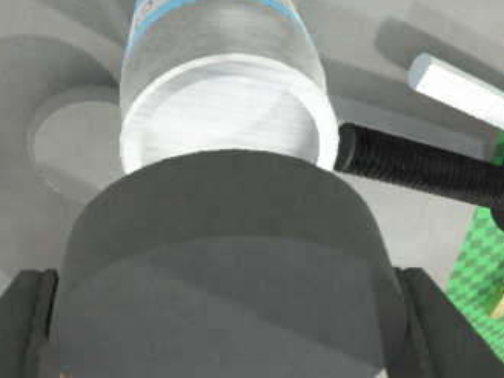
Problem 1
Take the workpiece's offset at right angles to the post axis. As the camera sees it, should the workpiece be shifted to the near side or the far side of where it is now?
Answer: the far side
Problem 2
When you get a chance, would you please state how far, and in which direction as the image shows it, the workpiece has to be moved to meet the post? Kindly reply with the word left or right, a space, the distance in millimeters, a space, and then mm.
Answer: right 3.6 mm
